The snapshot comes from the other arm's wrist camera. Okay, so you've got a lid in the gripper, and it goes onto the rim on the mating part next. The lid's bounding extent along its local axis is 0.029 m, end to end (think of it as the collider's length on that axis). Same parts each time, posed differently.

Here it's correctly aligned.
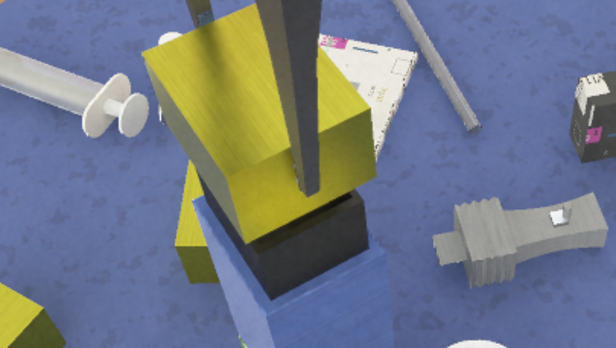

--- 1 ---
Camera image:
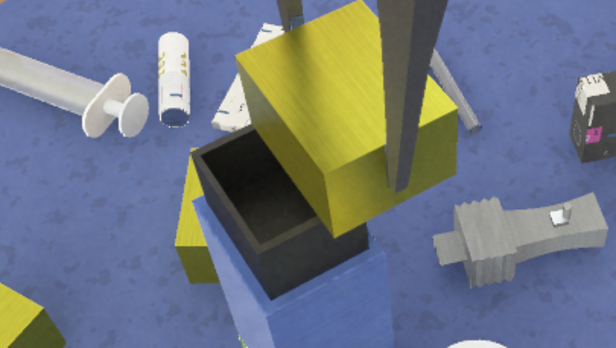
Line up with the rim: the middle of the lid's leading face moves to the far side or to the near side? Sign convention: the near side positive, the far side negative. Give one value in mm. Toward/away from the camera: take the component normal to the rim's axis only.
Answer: 4.1
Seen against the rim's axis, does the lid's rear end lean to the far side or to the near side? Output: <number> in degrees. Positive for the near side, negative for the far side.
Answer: 0
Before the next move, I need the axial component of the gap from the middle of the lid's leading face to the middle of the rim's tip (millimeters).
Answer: 1.7 mm

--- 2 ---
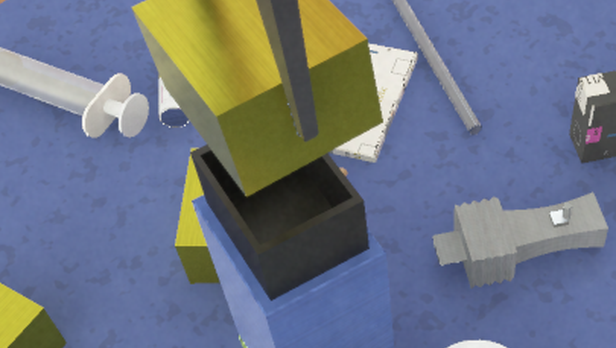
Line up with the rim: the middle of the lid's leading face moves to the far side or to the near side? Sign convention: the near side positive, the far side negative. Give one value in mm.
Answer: 1.1
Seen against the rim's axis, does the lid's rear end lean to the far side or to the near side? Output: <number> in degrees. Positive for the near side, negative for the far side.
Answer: -5
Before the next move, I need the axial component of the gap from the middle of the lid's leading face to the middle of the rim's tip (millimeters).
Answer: 28.2 mm

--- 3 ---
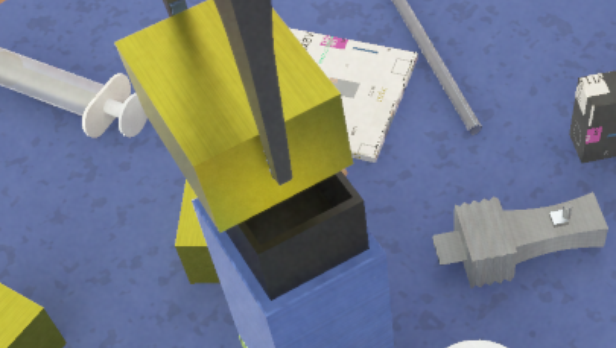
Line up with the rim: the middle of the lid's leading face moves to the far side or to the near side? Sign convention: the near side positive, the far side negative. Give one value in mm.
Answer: 3.3
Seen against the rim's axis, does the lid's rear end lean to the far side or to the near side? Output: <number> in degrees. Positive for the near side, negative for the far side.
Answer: 0
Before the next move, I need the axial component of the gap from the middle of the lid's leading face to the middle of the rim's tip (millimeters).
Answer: 14.9 mm

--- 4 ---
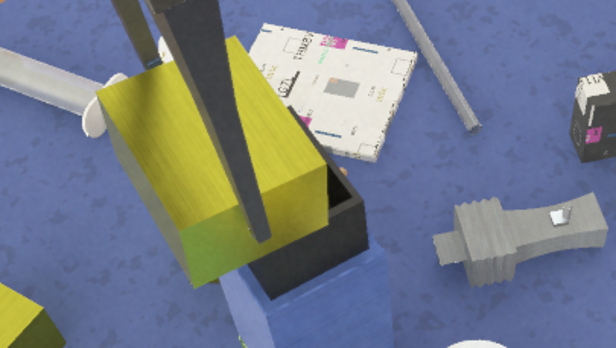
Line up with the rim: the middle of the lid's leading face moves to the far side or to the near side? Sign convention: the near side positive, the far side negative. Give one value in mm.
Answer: -5.3
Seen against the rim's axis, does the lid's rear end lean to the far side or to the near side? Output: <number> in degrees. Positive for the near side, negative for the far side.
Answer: 3
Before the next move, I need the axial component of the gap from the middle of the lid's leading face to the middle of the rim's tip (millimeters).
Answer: 5.9 mm

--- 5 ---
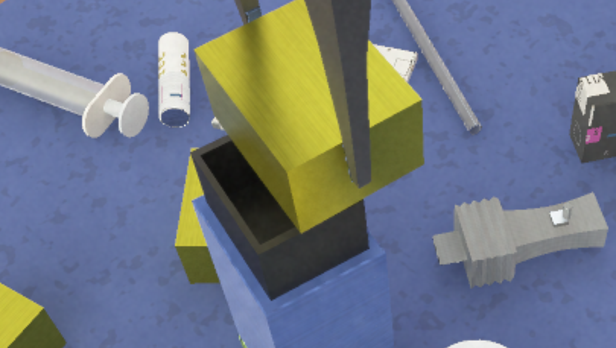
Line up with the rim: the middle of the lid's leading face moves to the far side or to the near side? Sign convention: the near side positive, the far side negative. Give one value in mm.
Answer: 4.6
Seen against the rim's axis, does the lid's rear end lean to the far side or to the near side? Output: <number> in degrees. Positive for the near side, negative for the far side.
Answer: 2
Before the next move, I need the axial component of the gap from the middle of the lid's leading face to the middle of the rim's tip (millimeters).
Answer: 6.8 mm

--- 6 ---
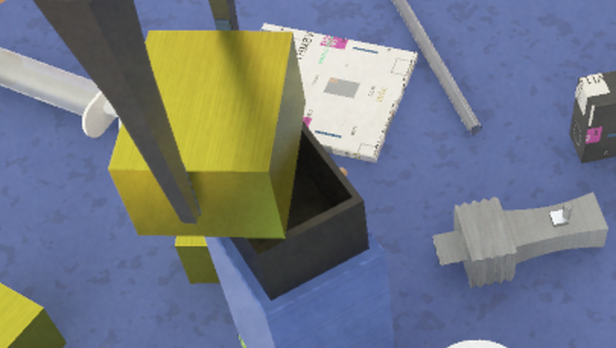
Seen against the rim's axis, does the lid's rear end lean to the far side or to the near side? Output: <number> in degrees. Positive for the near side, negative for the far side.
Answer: -1
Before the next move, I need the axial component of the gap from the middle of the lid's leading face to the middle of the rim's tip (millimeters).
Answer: 5.4 mm

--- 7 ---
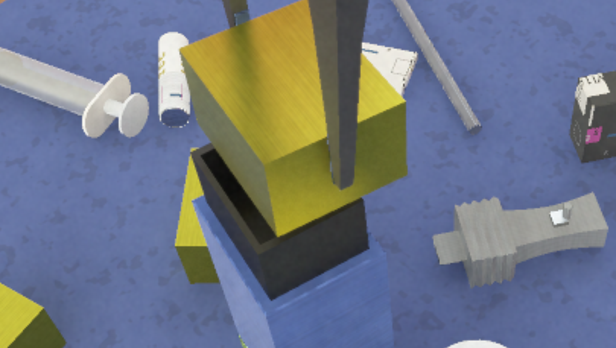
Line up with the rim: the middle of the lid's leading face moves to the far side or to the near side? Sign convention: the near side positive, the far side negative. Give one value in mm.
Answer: 0.4
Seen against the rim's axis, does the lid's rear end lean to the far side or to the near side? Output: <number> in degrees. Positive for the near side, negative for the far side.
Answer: -3
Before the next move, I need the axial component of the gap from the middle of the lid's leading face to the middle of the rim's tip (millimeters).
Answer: 9.1 mm
